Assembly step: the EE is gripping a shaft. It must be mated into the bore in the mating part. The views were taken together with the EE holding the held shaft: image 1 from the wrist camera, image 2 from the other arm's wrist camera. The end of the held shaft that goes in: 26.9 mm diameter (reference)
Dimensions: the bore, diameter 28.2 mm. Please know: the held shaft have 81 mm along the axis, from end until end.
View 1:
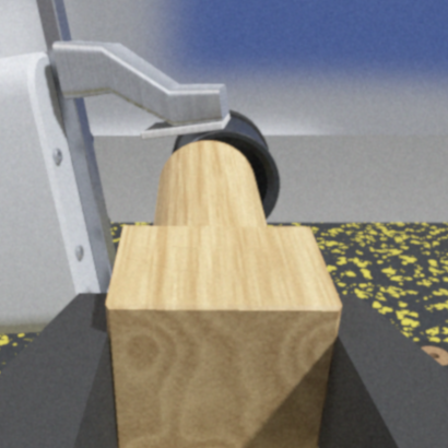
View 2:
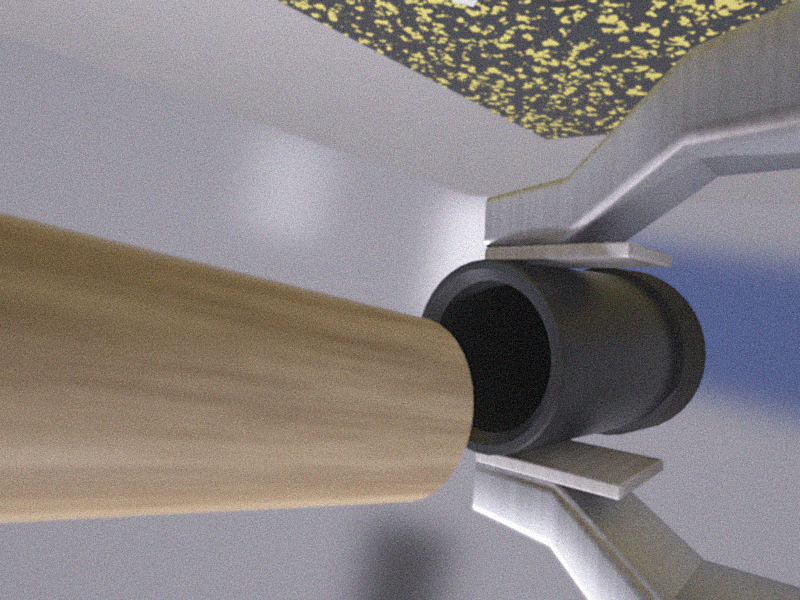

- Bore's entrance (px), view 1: (224, 186)
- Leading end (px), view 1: (206, 186)
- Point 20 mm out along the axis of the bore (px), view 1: (227, 203)
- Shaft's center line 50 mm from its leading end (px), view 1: (212, 284)
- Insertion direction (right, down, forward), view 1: [0.02, -0.33, 0.94]
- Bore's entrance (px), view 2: (479, 355)
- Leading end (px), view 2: (404, 405)
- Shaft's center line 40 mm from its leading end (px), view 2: (115, 376)
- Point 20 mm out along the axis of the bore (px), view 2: (395, 360)
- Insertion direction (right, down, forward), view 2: [0.77, 0.03, 0.64]
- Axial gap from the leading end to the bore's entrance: 22.1 mm
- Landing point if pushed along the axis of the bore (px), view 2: (500, 394)
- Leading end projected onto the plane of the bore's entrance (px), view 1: (205, 170)
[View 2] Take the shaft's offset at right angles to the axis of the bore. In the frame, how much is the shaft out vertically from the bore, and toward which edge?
7.1 mm, toward the bottom edge
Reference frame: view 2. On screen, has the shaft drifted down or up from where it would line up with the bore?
Down
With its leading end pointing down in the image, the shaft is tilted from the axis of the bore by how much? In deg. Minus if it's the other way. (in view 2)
9
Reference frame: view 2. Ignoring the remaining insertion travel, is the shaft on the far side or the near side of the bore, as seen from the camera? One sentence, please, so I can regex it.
It is on the near side.
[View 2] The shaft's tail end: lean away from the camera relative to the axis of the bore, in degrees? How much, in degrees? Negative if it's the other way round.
-2
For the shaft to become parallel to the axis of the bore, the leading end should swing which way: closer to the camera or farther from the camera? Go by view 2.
Closer
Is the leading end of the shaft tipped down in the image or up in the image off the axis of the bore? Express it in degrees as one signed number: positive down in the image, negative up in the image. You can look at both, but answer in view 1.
-10
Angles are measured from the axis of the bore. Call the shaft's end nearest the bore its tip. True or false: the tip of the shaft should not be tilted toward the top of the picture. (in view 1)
True
